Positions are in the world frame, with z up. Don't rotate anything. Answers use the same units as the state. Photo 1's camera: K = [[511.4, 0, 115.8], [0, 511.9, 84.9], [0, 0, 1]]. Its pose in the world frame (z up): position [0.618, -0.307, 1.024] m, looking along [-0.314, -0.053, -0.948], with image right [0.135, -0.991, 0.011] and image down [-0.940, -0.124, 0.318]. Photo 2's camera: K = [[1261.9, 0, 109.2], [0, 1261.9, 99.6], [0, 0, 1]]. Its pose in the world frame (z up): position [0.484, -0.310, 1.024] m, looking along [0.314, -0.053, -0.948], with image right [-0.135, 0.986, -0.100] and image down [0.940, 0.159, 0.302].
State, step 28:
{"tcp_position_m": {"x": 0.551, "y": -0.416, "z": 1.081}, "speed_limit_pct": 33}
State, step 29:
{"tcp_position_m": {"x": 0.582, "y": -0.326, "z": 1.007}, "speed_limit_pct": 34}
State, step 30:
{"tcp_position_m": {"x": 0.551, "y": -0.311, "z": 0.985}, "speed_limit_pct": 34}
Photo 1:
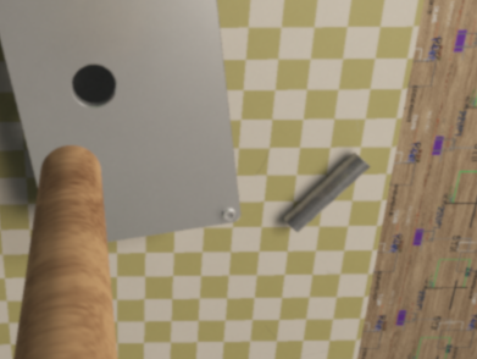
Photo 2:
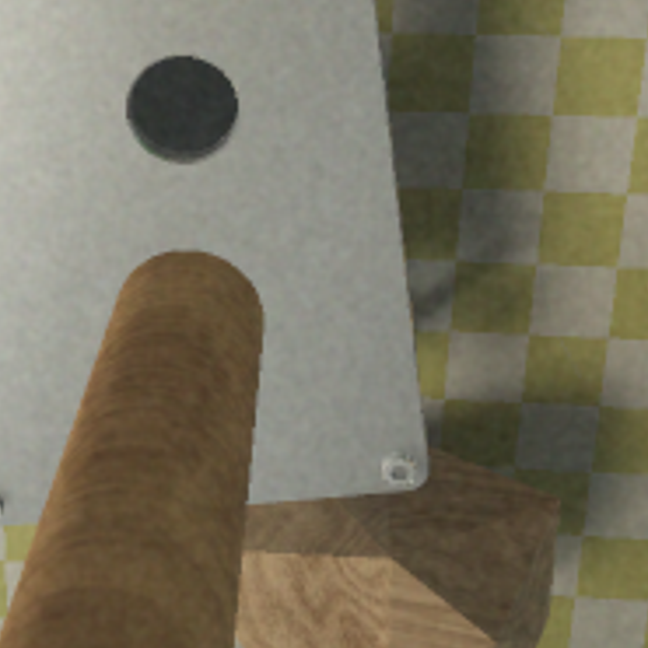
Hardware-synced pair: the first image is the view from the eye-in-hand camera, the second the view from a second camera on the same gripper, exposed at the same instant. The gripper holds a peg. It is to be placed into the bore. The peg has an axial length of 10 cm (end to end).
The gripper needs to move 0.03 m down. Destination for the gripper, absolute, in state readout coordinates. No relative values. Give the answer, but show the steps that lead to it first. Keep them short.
Now at {"x": 0.551, "y": -0.311, "z": 0.985}
Move by {"x": 0.000, "y": 0.000, "z": -0.030}
x: 0.551 + 0.000 = 0.551
y: -0.311 + 0.000 = -0.311
z: 0.985 - 0.030 = 0.955
Answer: {"x": 0.551, "y": -0.311, "z": 0.955}

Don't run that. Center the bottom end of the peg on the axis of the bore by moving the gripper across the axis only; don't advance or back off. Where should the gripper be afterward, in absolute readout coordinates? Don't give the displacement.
{"x": 0.552, "y": -0.315, "z": 0.985}

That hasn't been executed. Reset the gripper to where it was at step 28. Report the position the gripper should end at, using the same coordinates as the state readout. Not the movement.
{"x": 0.551, "y": -0.416, "z": 1.081}
